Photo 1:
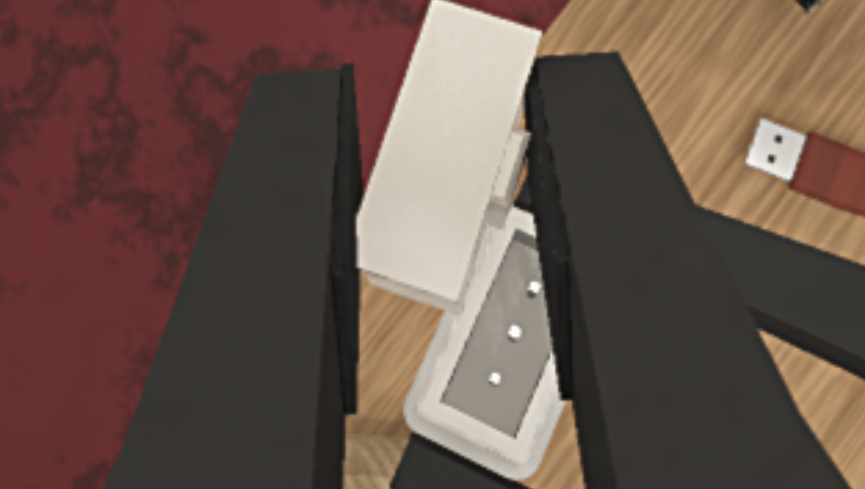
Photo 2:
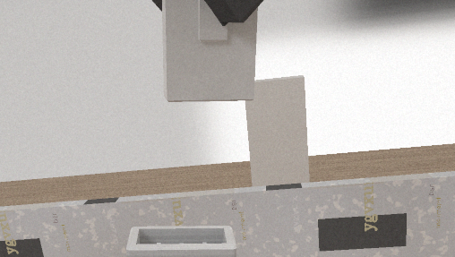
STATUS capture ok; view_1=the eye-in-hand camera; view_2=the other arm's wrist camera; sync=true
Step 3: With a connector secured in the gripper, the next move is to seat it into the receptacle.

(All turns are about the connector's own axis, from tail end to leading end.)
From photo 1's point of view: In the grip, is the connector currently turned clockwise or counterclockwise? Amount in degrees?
clockwise, 22°
